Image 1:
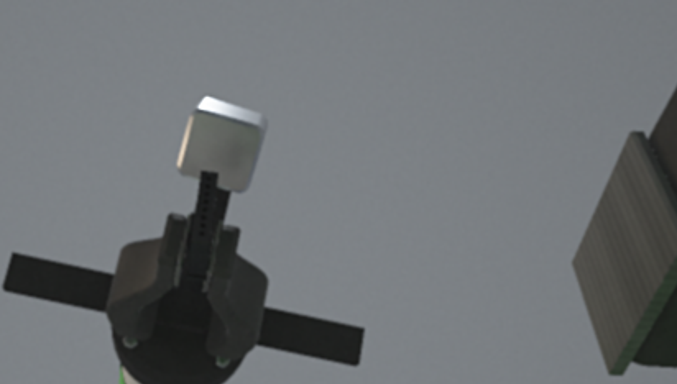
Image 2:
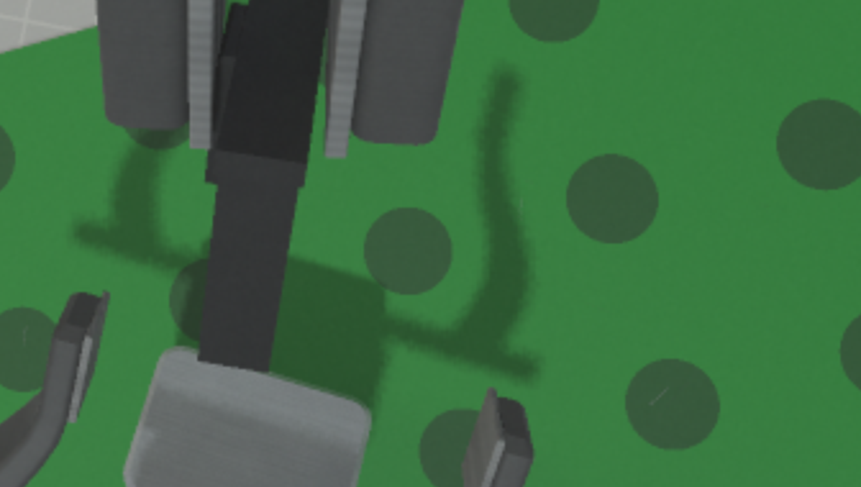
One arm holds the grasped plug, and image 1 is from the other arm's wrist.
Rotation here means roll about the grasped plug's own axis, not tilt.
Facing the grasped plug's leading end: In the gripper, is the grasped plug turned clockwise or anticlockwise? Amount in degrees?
Anticlockwise, 4 degrees

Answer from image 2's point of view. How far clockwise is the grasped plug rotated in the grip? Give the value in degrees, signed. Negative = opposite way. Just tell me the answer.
4

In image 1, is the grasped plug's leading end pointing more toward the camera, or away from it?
Toward
